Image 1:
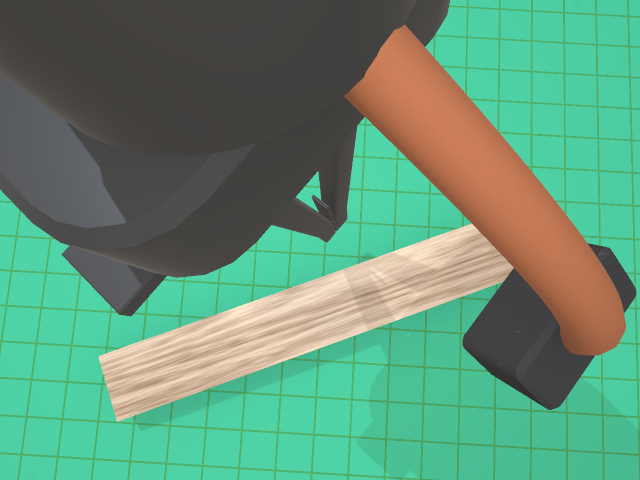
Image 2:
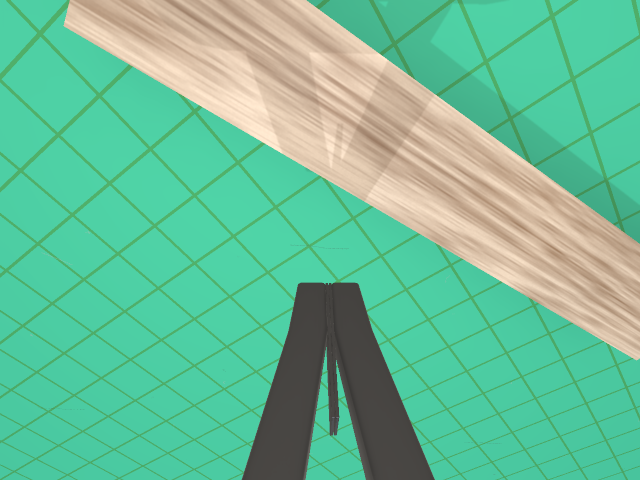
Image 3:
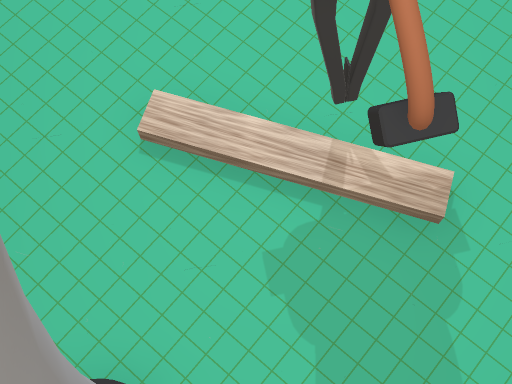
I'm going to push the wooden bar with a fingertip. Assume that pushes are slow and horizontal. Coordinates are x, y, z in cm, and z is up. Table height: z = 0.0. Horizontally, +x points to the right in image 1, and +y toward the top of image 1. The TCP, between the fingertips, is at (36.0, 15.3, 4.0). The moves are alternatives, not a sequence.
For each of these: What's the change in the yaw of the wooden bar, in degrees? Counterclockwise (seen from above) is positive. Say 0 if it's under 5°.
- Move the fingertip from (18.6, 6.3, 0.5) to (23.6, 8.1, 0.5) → 0
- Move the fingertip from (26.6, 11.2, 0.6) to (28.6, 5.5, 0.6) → 20
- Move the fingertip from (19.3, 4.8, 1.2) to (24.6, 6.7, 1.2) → 0
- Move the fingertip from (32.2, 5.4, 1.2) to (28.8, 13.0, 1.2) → -31
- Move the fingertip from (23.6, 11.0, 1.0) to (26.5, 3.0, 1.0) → 23
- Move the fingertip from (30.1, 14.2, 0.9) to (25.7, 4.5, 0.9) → 17
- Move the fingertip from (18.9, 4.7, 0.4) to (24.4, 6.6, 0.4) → 0
